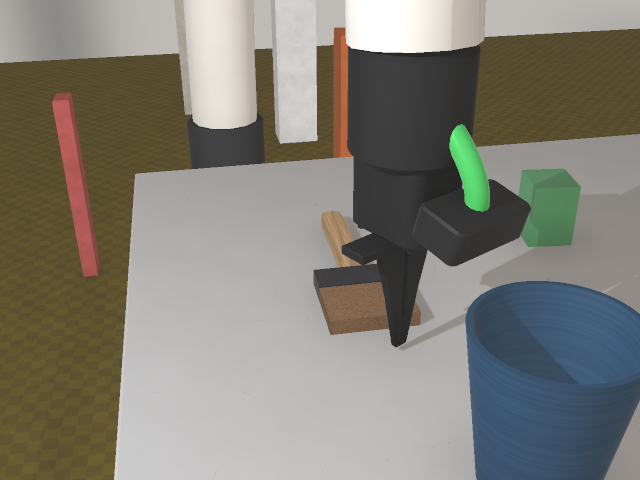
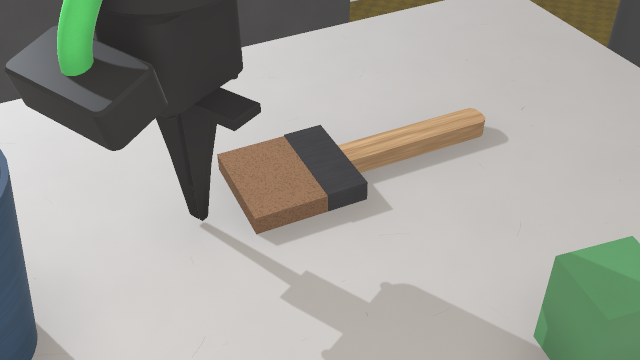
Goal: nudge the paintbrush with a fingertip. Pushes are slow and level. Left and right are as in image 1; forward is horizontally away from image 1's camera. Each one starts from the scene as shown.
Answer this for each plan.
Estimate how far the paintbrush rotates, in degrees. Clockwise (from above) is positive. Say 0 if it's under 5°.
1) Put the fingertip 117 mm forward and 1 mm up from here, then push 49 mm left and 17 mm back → -27
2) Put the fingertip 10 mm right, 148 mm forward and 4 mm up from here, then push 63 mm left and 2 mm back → -18
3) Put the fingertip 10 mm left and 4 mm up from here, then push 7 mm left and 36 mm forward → 0
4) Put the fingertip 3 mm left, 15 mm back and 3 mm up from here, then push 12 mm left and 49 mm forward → 0
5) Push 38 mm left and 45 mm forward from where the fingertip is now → 11
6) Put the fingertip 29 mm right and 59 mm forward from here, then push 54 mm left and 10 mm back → 23
